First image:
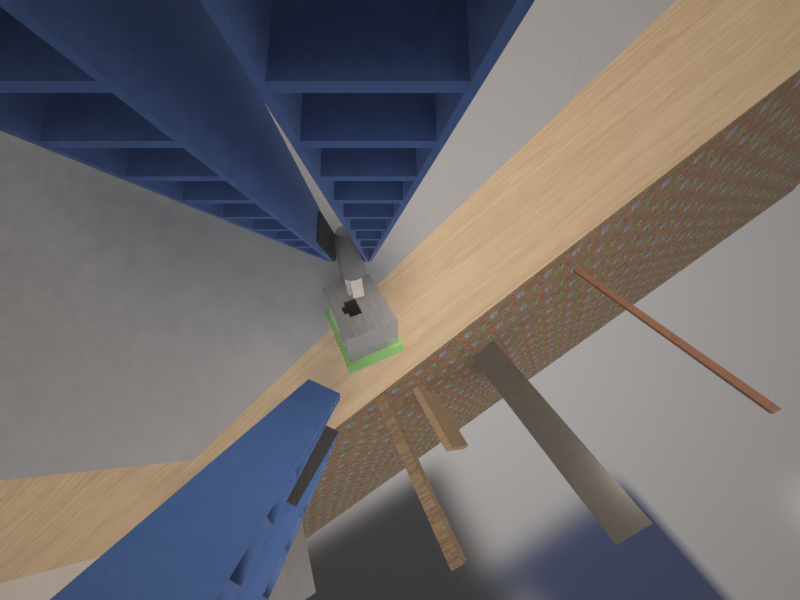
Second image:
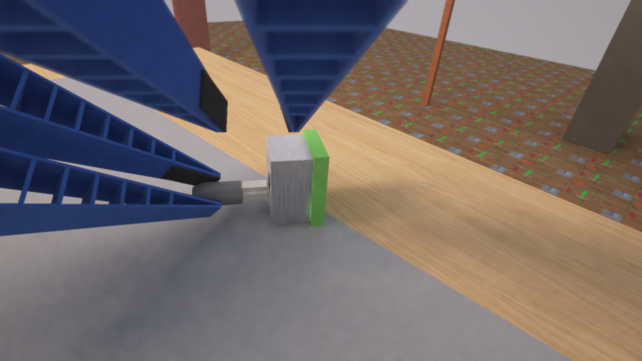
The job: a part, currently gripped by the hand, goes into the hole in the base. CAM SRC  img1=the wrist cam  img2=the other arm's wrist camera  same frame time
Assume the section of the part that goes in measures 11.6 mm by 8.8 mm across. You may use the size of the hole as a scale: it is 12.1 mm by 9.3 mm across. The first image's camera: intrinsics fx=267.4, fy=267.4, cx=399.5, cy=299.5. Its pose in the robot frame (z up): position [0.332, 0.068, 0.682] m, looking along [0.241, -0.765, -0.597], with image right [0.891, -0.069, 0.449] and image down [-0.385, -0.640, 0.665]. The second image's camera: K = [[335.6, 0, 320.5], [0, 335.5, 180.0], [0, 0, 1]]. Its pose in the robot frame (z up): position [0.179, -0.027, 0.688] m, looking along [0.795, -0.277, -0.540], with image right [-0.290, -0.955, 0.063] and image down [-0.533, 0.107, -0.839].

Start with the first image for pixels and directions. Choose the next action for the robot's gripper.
Twist the part 6.1° counterclockwise, as seen from its tail end. Move the part 4.2 mm left and 11.9 mm towards the camera. Then guide it straight in.
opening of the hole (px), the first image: [352, 307]
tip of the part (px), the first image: [356, 291]
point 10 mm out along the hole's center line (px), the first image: [350, 296]
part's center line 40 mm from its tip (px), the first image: [347, 235]
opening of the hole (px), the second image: [269, 181]
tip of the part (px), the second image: [267, 190]
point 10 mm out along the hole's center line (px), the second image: [251, 182]
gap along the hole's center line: 1.0 mm
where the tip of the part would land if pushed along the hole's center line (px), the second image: [268, 190]
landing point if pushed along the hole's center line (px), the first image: [356, 292]
